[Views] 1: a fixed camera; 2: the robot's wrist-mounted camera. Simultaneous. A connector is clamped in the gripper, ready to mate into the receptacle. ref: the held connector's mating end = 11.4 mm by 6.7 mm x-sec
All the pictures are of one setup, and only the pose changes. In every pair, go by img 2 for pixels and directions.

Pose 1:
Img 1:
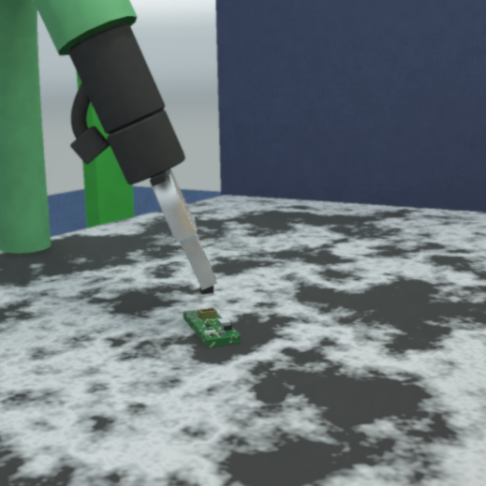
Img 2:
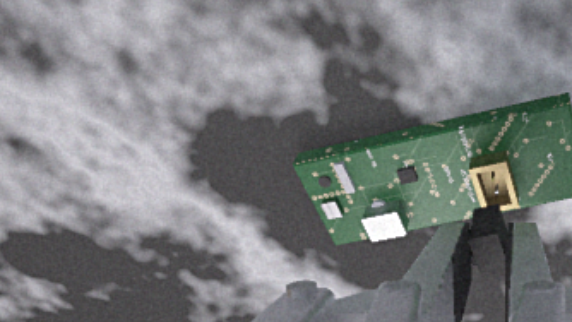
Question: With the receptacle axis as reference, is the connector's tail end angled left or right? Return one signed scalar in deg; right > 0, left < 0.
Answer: -0.2
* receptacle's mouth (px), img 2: [494, 189]
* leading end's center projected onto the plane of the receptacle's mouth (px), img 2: [494, 189]
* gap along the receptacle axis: 16 mm

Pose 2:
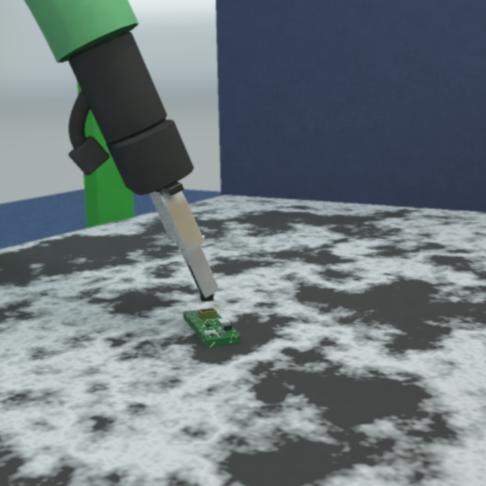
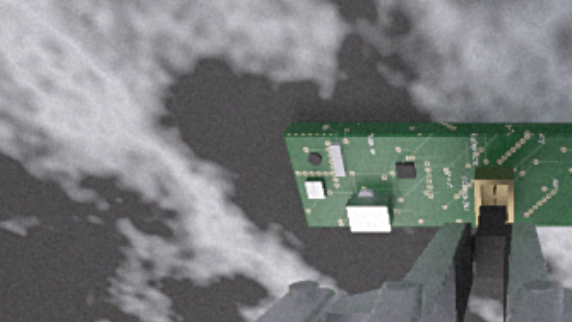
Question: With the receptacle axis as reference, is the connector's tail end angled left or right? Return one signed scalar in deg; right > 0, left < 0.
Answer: 0.0
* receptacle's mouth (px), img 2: [494, 203]
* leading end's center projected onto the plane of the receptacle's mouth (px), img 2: [494, 203]
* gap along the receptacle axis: 9 mm
